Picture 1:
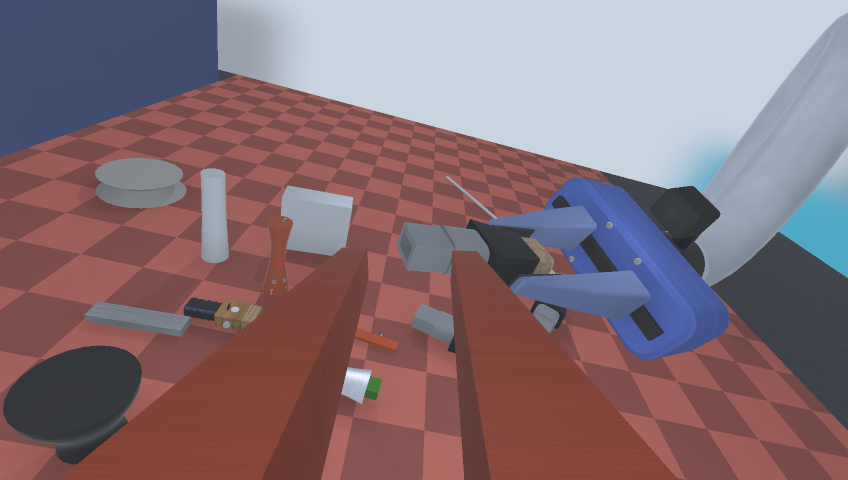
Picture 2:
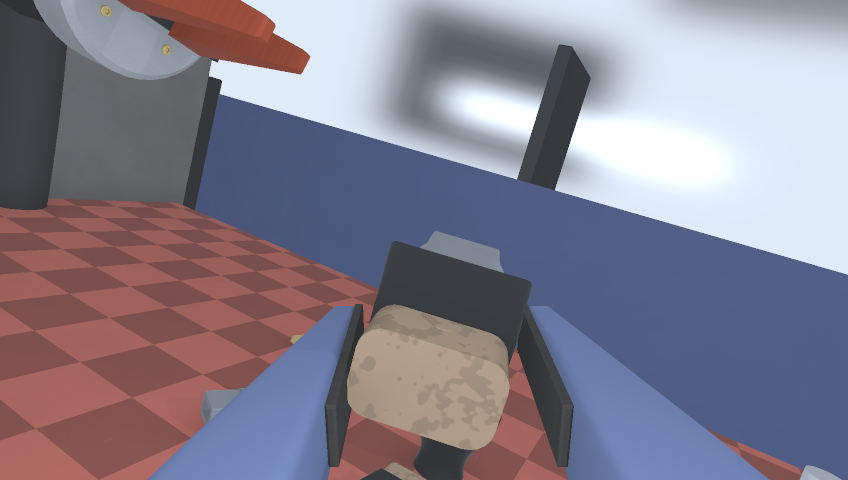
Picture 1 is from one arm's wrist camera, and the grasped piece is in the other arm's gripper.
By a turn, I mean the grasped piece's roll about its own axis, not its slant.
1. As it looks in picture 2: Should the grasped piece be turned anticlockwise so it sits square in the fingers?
Yes

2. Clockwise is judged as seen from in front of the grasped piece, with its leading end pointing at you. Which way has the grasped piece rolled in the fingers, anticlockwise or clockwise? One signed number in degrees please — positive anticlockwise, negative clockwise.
+15

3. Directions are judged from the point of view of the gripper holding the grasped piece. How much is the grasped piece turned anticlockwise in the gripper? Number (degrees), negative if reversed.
-15
